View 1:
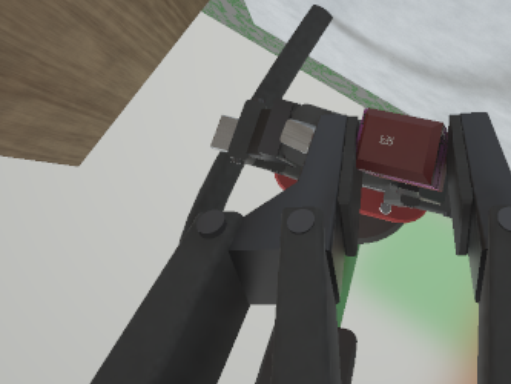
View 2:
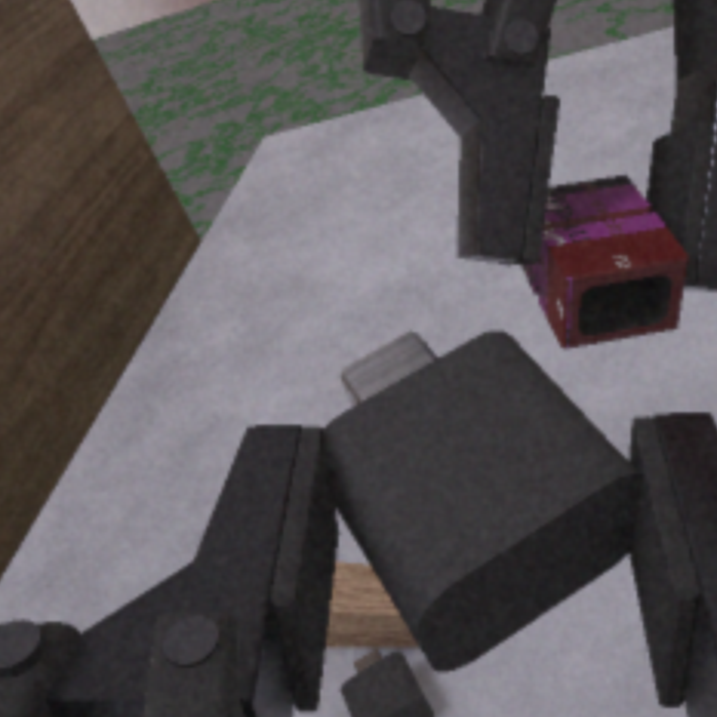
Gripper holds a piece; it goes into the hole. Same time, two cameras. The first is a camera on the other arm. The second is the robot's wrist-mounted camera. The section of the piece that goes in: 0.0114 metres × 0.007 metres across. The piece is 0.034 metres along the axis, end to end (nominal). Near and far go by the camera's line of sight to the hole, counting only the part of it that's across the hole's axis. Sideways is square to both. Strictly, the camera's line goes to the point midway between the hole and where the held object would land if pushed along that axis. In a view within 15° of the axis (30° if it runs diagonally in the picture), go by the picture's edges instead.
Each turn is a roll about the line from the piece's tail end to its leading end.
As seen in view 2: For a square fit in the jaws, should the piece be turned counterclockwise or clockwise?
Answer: Clockwise
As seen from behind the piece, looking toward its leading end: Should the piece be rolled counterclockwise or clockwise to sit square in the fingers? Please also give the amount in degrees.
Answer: Clockwise, 7 degrees
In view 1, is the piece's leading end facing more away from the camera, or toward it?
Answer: Toward
